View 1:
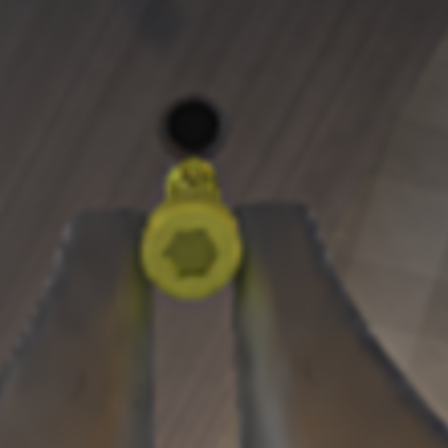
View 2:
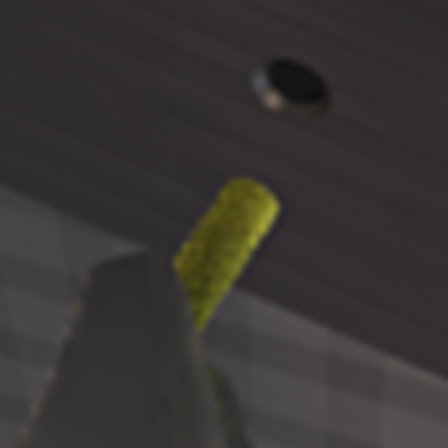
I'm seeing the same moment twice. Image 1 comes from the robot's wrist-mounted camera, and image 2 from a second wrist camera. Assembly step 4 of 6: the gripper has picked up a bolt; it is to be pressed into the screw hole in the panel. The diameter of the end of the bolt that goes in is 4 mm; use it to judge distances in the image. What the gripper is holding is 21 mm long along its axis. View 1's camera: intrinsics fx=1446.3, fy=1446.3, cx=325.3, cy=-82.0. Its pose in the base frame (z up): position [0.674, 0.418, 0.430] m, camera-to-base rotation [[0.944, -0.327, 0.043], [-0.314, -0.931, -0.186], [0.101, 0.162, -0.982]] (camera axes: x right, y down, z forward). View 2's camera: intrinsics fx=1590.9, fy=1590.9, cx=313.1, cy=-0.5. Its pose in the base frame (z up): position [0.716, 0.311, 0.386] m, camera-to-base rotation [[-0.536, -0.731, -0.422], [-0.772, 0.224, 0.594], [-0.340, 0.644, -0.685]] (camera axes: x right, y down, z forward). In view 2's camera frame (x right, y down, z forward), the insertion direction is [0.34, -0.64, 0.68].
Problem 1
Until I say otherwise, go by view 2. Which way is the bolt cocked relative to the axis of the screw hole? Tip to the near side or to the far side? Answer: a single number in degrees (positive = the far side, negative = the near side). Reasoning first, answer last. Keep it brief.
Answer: Tip at (252, 197)
10 mm back along its center line: (178, 310)
If it were straight, that would be at (195, 311)
The difference has a component of 7.3 px to the far side
At about 8.33 px/mm, that's 7.3 / 8.33 = 0.9 mm
Its back end leans asin(0.9 / 10) = 5° that way, so its tip points to the near side
So: -5
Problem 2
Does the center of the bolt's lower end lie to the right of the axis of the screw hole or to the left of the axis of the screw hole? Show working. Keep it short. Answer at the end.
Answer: Tip at (252, 197), screw hole at (291, 89)
Gap along the axis ≈ 10.5 mm
Pushed straight in, it lands at (305, 91)
Its miss has a component of 13.5 px right
Scale that way ≈ 13.78 px/mm
Offset = 13.5 / 13.78 = 1.0 mm
So: right
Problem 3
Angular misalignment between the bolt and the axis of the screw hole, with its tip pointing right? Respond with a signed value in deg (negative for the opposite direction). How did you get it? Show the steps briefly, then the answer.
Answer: Tip at (252, 197)
10 mm back along its center line: (178, 310)
If it were straight, that would be at (195, 311)
The difference has a component of 15.8 px left
At about 15.66 px/mm, that's 15.8 / 15.66 = 1.0 mm
Its back end leans asin(1.0 / 10) = 6° that way, so its tip points right
So: 6
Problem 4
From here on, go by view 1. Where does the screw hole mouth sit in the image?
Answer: (193, 129)
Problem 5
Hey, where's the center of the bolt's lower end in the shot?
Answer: (193, 183)
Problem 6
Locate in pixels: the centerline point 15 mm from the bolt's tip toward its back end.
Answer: (191, 231)
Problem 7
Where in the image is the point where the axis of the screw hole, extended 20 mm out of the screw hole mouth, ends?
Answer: (196, 214)
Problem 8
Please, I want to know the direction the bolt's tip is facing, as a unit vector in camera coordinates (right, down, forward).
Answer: [-0.09, -0.03, 1.00]
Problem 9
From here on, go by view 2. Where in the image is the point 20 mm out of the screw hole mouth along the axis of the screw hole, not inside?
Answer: (182, 302)
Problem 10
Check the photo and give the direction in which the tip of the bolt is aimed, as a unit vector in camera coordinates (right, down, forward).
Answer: [0.45, -0.65, 0.61]
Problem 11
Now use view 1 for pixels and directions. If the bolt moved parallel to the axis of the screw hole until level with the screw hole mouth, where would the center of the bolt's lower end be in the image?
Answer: (191, 141)
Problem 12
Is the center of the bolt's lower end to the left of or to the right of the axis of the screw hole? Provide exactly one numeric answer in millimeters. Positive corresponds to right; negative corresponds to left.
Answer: -0.2
